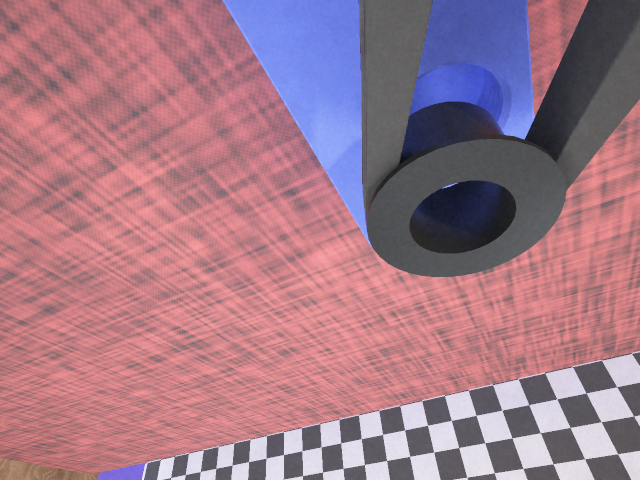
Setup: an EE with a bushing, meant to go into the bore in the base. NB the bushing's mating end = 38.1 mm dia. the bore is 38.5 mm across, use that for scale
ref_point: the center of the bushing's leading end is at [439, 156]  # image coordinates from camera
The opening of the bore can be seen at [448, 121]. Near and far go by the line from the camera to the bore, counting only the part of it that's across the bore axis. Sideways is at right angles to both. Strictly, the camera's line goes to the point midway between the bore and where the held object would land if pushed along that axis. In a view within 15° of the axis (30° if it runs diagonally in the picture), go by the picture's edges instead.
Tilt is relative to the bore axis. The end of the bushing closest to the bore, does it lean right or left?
It leans right.
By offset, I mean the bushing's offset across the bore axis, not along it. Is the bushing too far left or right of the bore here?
left
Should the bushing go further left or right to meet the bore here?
right
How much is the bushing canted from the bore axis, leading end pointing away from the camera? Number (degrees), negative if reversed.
2
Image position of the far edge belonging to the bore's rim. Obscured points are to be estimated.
[465, 158]
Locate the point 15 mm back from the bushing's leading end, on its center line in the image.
[449, 186]
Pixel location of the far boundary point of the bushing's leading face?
[459, 193]
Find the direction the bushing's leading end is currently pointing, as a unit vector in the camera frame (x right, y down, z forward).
[0.01, -0.74, 0.67]
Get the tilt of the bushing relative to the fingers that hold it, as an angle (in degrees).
90
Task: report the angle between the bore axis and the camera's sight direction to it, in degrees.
37
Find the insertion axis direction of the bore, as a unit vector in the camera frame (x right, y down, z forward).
[-0.06, -0.74, 0.67]
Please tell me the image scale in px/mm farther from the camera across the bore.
2.3
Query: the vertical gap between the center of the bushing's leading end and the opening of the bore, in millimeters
16.7
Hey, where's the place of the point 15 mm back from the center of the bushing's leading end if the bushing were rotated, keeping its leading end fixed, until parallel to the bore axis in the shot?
[453, 186]
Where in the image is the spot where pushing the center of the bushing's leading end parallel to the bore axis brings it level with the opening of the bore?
[427, 128]
